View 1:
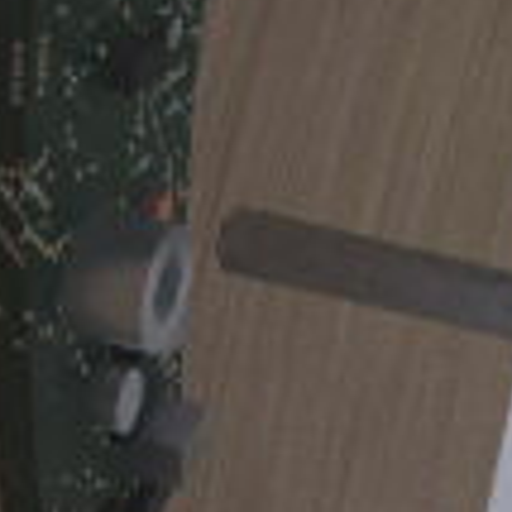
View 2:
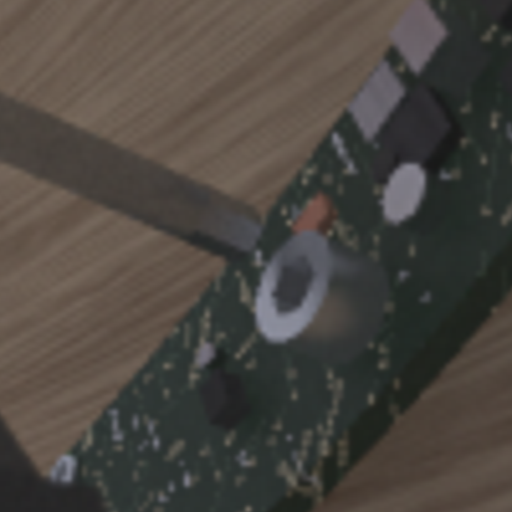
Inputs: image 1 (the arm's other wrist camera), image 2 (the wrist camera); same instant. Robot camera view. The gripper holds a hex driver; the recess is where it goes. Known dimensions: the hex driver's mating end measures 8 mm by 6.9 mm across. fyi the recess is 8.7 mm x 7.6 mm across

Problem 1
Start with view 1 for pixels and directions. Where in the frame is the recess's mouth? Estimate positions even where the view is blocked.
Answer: [167, 288]
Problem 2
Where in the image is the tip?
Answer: [226, 237]
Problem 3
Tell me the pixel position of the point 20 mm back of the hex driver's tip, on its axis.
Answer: [379, 273]
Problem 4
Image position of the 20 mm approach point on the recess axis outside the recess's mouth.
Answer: [325, 326]
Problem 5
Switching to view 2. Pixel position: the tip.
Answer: [247, 236]
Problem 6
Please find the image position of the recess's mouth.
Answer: [292, 285]
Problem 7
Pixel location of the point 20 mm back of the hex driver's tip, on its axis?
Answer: [130, 184]
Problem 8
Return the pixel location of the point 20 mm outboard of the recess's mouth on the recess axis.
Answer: [174, 233]
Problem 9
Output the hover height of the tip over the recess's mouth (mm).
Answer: 3.0 mm
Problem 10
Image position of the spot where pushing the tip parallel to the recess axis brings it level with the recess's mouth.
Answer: [263, 243]
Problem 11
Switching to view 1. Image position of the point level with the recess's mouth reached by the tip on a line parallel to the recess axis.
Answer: [204, 232]
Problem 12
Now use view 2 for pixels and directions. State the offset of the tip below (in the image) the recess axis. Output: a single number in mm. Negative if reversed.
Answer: -3.4
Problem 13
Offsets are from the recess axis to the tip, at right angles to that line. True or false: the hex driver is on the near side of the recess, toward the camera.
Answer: False
